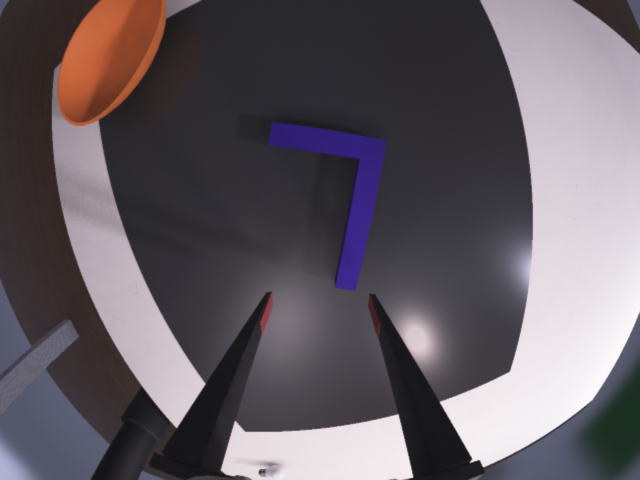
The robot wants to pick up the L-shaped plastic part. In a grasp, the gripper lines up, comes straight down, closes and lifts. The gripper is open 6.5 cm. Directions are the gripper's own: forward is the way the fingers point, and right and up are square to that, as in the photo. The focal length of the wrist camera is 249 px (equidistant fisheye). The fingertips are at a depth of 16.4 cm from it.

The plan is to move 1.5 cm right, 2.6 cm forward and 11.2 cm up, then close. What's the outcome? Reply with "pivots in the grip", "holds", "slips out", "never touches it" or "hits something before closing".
hits something before closing
